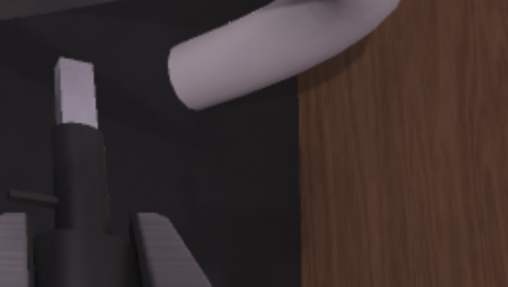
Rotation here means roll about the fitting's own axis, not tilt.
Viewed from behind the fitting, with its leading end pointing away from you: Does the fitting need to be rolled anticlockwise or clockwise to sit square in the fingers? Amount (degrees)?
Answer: anticlockwise, 15.5°
